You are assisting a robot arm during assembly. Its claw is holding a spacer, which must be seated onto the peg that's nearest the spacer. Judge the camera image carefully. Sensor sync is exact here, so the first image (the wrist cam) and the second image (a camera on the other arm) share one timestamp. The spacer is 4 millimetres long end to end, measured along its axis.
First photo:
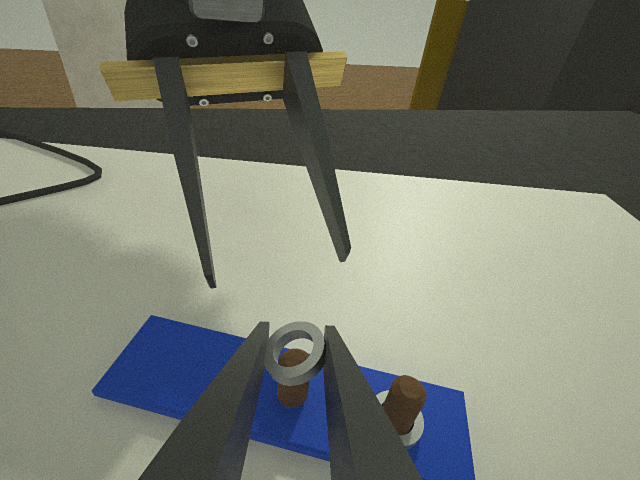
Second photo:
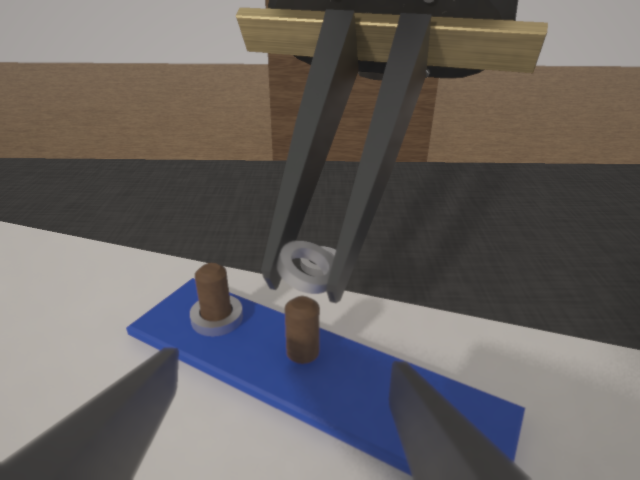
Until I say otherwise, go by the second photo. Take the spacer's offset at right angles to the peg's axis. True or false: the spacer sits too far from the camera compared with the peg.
True
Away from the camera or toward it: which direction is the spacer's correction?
Toward the camera.
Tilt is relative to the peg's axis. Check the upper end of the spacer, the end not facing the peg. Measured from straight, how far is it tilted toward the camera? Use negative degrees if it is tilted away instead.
7°
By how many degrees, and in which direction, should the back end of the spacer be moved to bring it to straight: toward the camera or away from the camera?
7°, away from the camera
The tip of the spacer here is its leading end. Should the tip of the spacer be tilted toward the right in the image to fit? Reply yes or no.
yes
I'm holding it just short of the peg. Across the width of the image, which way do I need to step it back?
To the left.
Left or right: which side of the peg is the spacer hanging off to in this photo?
right
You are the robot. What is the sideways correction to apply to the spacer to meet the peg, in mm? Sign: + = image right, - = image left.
-1.1 mm
